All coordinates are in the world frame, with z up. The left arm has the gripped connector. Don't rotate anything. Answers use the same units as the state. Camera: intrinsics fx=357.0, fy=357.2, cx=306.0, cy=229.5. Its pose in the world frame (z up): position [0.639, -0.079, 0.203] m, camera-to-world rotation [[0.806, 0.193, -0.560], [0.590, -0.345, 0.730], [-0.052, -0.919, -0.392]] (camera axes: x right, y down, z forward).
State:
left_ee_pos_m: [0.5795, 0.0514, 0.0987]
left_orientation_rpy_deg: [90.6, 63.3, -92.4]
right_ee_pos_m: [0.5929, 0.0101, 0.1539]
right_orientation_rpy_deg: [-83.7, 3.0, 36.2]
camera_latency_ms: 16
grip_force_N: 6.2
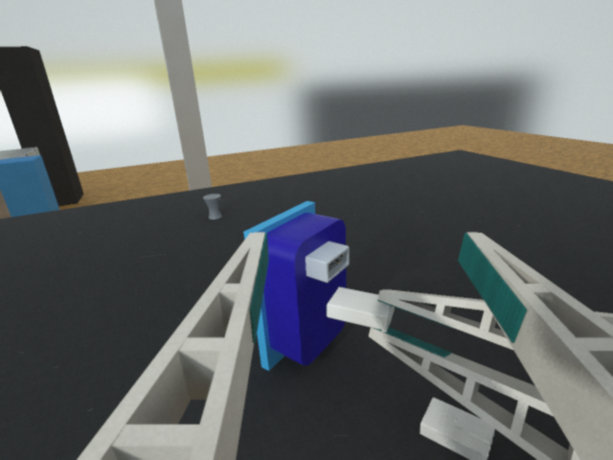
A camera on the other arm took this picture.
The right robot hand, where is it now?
[0.5929, 0.0101, 0.1539]
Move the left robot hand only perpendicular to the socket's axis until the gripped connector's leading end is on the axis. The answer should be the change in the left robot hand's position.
[0.0000, 0.0094, 0.0162]
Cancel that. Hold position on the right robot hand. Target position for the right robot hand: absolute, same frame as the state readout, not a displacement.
[0.5929, 0.0101, 0.1539]
